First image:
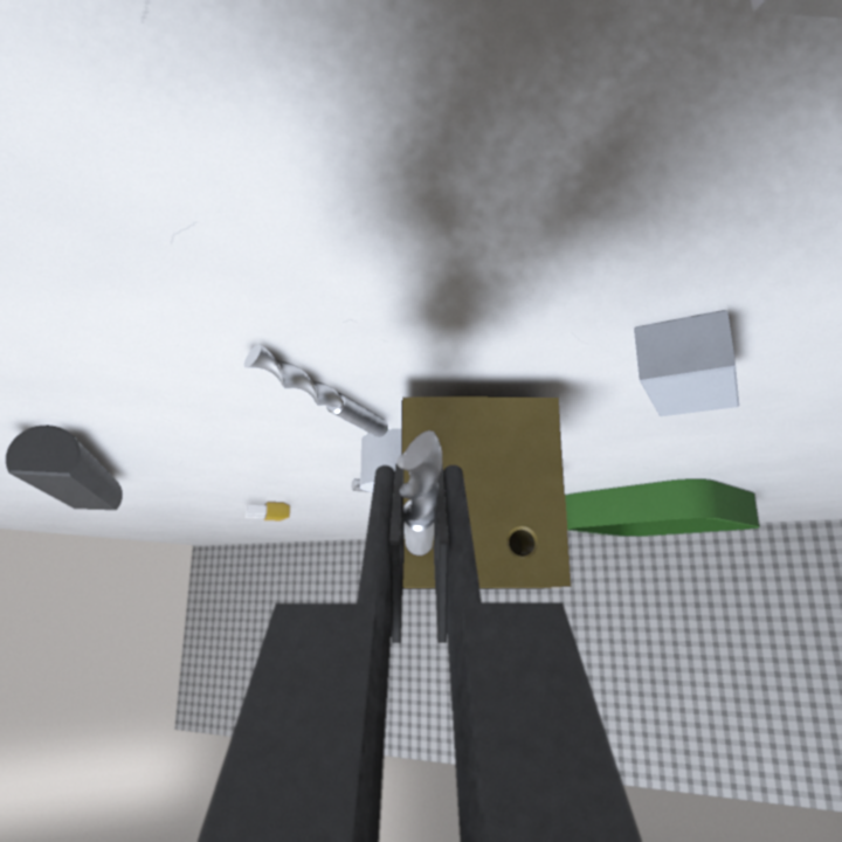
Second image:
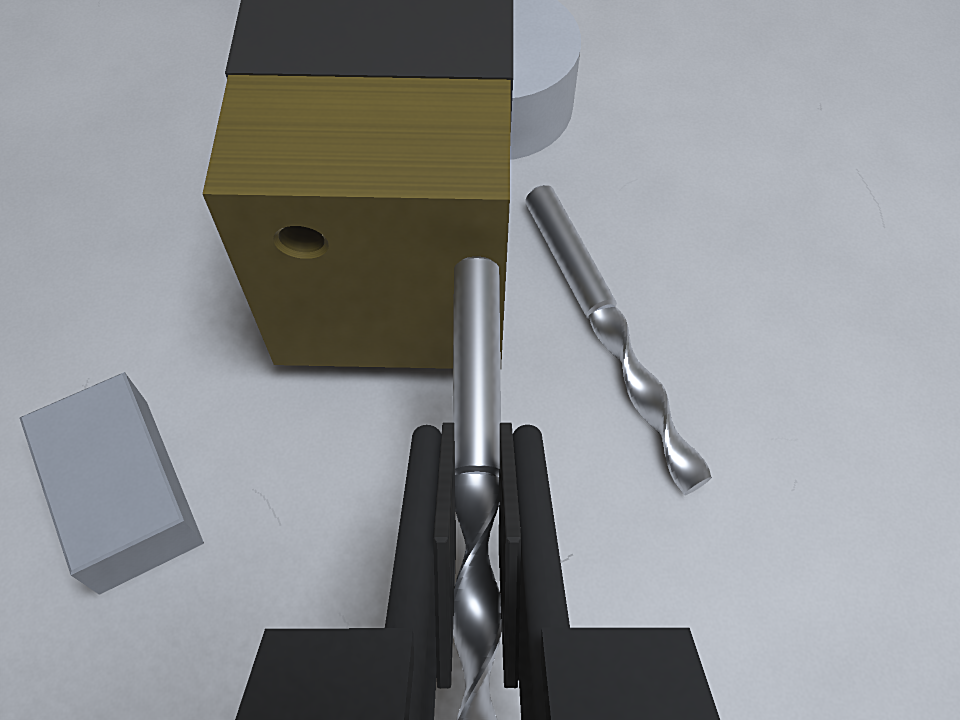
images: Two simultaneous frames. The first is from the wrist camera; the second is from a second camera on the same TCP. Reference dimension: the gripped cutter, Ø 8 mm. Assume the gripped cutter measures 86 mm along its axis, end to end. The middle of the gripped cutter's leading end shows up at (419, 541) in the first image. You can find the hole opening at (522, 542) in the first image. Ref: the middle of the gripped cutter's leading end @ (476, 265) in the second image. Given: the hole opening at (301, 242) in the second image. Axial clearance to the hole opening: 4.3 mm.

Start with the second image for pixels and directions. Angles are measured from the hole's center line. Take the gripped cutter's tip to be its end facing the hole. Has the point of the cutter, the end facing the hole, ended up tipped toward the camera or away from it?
Toward the camera
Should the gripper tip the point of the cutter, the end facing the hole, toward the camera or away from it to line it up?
Away from it
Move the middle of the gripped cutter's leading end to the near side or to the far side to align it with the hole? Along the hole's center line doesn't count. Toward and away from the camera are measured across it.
far side
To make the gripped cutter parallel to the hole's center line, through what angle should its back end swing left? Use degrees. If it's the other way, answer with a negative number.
+2
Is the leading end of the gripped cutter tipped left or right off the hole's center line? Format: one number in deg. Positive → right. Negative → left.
-2
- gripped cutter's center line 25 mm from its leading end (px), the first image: (419, 524)
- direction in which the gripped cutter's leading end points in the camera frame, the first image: [0.00, 0.36, 0.93]
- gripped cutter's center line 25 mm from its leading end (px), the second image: (476, 396)
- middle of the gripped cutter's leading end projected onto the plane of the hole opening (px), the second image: (477, 245)
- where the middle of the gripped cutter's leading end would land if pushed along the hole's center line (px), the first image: (418, 543)
